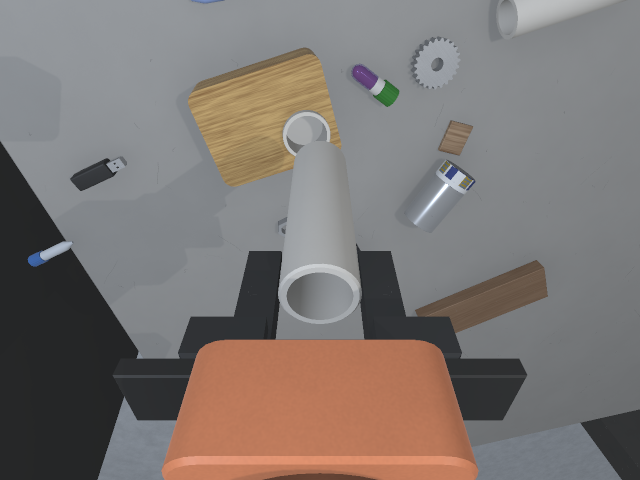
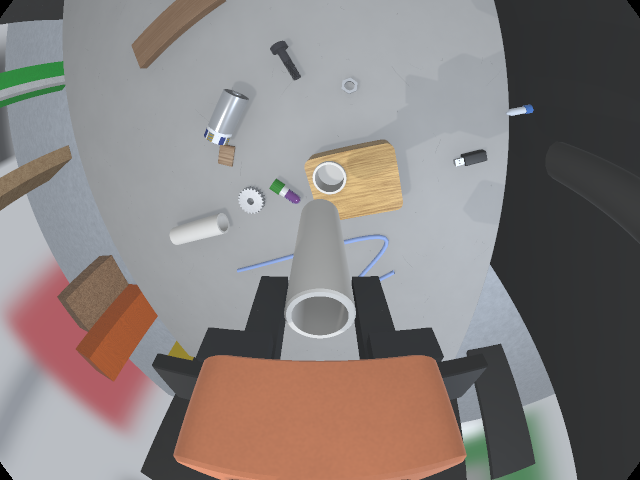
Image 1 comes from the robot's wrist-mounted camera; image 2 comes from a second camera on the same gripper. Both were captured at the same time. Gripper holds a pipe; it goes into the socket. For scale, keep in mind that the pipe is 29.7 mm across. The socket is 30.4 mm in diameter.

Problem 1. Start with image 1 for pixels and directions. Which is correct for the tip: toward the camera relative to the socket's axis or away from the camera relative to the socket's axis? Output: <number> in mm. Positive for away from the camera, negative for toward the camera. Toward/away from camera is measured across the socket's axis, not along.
-8
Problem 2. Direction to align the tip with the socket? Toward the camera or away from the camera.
away
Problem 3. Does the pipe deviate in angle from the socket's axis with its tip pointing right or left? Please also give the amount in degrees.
right, 8°
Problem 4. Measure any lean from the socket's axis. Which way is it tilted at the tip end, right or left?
right
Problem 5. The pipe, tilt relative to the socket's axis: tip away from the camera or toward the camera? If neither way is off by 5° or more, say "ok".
ok
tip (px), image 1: (320,165)
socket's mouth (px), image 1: (307,136)
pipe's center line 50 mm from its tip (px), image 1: (320,213)
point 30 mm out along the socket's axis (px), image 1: (311,151)
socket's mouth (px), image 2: (329,178)
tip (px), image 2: (319,217)
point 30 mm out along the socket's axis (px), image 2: (326,187)
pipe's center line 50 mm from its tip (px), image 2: (319,249)
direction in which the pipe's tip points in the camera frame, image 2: [0.00, -0.47, 0.88]
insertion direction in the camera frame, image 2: [0.13, -0.52, 0.85]
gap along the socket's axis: 75 mm
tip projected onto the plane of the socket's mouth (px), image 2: (329,186)
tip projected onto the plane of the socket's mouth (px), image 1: (306,125)
